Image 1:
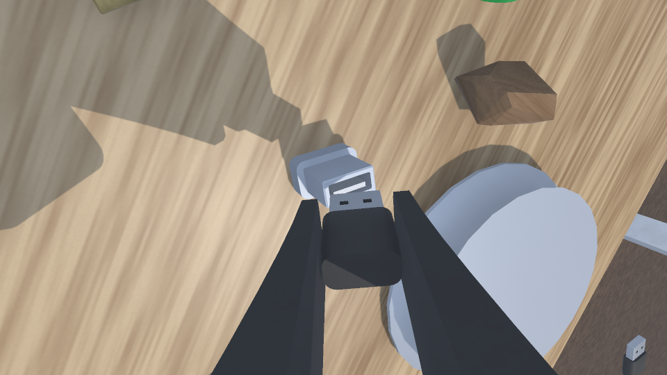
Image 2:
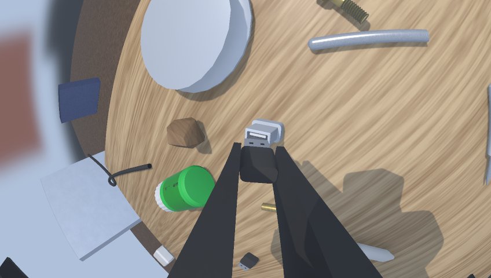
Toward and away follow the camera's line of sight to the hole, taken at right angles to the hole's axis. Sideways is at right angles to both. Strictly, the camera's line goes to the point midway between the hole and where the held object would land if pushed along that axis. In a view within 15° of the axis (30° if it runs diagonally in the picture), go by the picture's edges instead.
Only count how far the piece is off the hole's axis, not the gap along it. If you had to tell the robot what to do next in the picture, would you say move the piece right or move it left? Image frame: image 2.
I'd say move it left.
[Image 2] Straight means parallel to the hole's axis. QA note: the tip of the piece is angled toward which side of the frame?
Left
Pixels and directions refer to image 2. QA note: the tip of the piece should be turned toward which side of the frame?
Right
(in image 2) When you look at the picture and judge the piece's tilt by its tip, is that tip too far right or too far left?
The tip is too far left.
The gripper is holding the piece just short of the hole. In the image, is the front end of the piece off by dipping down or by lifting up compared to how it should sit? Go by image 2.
up
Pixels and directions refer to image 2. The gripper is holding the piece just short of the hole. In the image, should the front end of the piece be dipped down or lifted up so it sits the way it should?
down
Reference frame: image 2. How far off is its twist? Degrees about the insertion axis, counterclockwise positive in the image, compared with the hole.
-3
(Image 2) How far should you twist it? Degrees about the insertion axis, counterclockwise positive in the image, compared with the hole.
+3
